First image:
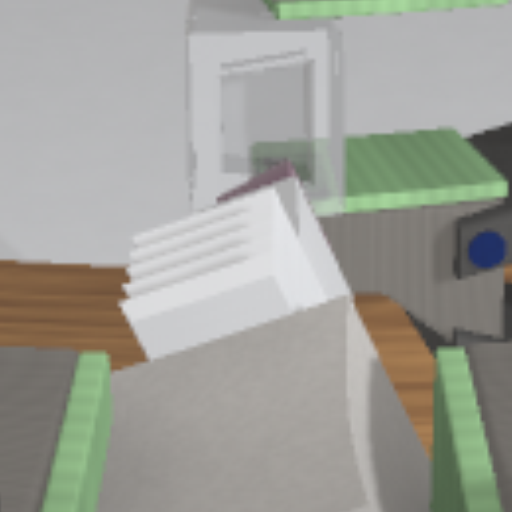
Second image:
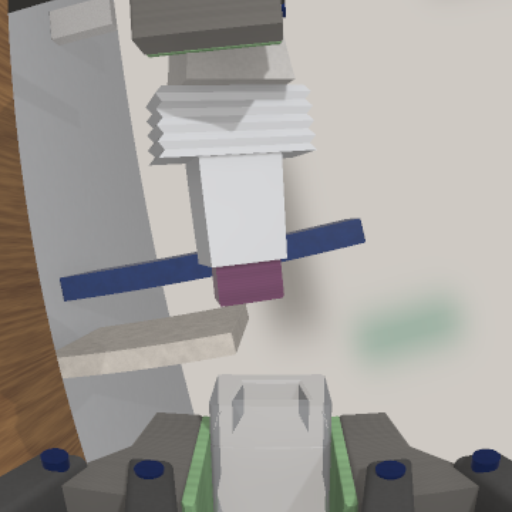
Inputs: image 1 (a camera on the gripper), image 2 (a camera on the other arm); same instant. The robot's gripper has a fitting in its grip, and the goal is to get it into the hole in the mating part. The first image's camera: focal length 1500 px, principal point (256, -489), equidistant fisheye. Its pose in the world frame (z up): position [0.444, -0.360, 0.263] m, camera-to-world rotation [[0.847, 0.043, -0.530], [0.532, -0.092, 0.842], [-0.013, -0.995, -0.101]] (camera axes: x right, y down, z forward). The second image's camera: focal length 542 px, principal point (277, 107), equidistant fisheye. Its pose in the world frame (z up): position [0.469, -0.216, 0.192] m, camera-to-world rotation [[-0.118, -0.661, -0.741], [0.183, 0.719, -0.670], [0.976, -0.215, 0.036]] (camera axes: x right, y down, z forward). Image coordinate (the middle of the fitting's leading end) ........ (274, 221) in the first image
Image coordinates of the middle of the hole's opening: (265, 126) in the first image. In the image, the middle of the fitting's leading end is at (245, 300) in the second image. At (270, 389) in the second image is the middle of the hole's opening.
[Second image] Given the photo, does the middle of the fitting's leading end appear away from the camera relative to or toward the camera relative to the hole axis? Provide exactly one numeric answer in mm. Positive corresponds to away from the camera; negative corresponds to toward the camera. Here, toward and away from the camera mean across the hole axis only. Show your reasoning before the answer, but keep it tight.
The second image: tip at (245, 300), hole at (270, 389)
The first image: tip at (274, 221), hole at (265, 126)
Let g be the gap along the axis, d the offset away from the second image's camera, and s the offset to the right in the second image
s ≈ -4.4 mm
In the second image it looks 16.3 mm out along the axis: 0.93 g + 0.36 d + 0.01 s = 16.3
In the first image it looks -0.2 mm across the axis (right is positive): -1.0 d + 0.06 s = -0.2
Solving: g = 17.6 mm, d = -0.1 mm
So: -0.1
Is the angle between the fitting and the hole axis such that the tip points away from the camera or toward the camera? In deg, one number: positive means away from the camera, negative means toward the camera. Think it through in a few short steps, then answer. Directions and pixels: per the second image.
If it were straight, the fitting would be seen about 78° from end-on
It's seen about 81° from end-on
Its rear end leans 81 - 78 = 3° away from the camera, so its tip points toward the camera
So: -3
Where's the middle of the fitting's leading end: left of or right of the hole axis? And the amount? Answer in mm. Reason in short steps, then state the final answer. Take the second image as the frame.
Tip at (245, 300), hole at (270, 389)
Gap along the axis ≈ 17.6 mm
Pushed straight in, it lands at (246, 389)
Its miss has a component of 24.0 px left
Scale that way ≈ 5.43 px/mm
Offset = 24.0 / 5.43 = 4.4 mm
So: Left, 4.4 mm
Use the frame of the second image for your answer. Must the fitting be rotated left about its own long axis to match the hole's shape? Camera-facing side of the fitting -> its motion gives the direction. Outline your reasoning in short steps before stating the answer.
Across its tip, its midline runs from (216, 304) to (274, 295)
Matched to the hole, that would run from (215, 302) to (276, 297)
So it's rolled about 22° right
So: Yes
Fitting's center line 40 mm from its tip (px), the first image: (274, 452)
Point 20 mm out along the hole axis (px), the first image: (272, 186)
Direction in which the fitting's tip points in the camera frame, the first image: [0.01, 0.02, 1.00]
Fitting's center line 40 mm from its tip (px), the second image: (225, 83)
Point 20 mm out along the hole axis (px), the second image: (270, 286)
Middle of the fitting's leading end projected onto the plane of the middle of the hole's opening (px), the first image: (268, 165)
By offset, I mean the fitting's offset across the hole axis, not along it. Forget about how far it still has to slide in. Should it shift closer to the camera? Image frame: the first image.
Yes
